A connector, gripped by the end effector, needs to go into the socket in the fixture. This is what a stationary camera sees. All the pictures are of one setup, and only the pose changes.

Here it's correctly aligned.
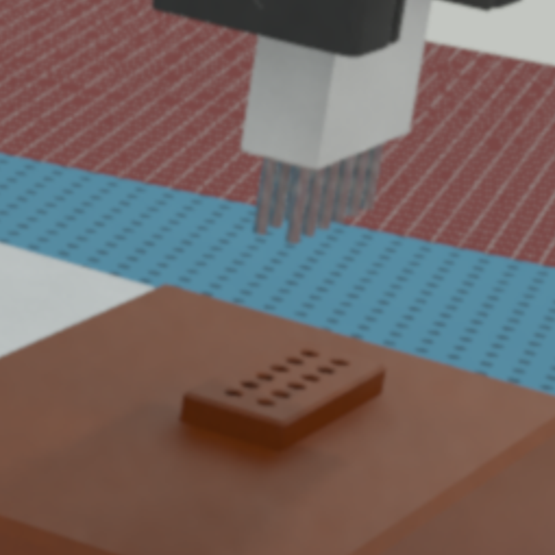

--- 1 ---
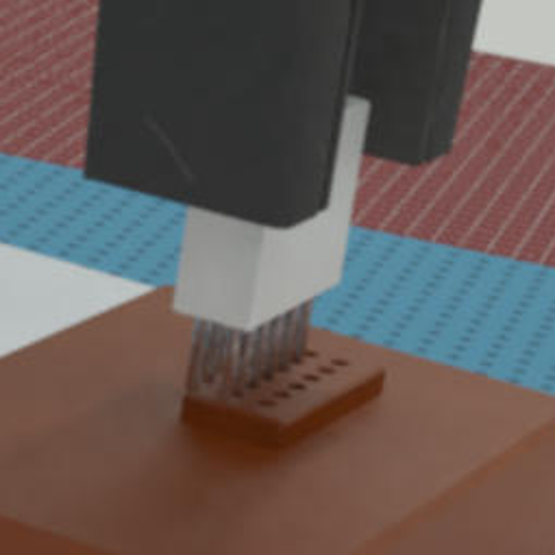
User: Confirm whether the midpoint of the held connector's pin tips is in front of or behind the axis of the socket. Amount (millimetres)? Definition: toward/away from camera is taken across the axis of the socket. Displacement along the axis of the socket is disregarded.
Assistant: 4.3 mm in front

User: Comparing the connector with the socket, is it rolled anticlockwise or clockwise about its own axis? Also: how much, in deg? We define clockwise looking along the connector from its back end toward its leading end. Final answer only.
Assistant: 1 degree anticlockwise

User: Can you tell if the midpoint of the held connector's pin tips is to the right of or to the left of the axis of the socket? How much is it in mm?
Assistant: 4.2 mm left

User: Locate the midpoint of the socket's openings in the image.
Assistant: (287, 377)

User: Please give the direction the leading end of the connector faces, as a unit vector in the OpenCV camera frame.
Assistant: [-0.13, 0.92, 0.38]

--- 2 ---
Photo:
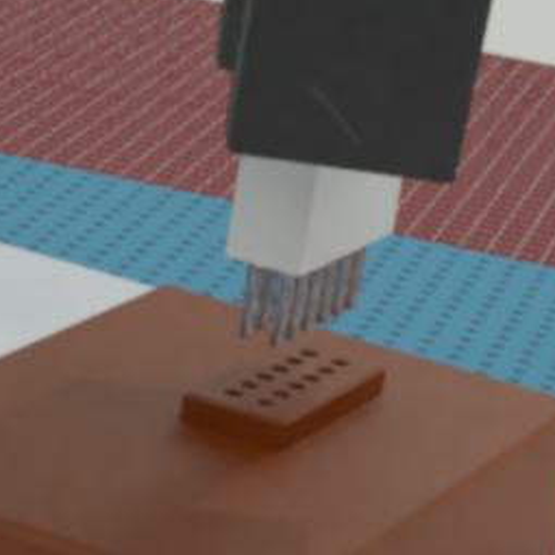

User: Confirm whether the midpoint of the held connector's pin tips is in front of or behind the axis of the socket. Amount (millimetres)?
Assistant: 0.0 mm

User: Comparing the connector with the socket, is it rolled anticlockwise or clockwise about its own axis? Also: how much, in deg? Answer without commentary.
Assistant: 0 degrees

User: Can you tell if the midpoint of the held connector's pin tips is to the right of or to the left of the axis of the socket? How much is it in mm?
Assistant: 0.1 mm right

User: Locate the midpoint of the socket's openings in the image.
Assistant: (287, 377)

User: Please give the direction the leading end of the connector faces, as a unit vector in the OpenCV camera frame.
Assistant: [-0.13, 0.92, 0.38]
